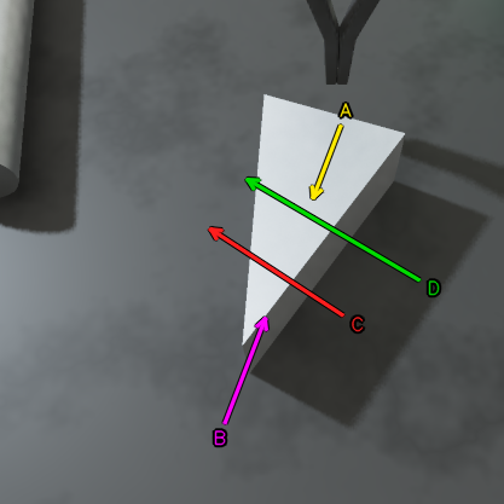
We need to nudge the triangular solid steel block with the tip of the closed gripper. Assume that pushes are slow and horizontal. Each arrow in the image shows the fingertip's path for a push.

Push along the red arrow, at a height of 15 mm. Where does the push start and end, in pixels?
From (342, 315) to (210, 229)

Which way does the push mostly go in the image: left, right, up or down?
left

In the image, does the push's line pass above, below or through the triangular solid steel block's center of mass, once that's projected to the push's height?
Below it

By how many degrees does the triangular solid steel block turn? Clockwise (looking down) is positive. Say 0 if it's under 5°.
50
